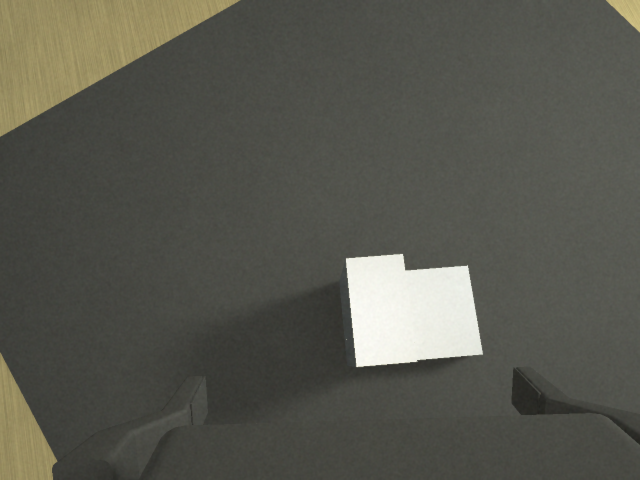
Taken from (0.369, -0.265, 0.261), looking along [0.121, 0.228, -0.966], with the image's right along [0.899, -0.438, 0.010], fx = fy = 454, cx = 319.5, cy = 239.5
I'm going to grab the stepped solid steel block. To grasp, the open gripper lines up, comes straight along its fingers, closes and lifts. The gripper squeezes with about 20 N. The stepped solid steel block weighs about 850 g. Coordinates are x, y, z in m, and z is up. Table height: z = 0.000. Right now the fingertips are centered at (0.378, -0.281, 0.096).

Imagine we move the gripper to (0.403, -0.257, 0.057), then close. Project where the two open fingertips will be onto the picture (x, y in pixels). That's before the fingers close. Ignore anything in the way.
(257, 311) and (494, 305)

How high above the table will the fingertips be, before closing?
0.057 m

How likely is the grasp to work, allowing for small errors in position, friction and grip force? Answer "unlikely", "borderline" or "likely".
borderline
